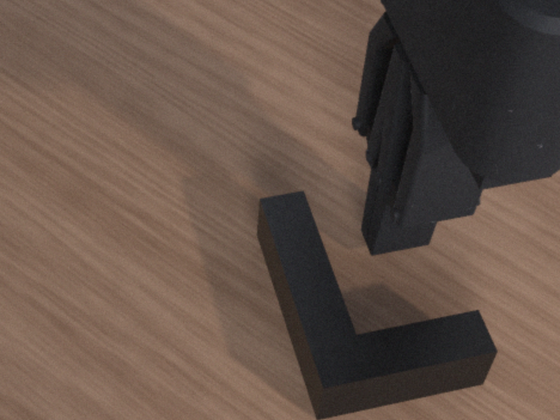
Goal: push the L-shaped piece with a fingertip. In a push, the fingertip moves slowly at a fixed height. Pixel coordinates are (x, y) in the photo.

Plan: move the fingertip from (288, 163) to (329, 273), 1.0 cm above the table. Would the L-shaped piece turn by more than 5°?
No.
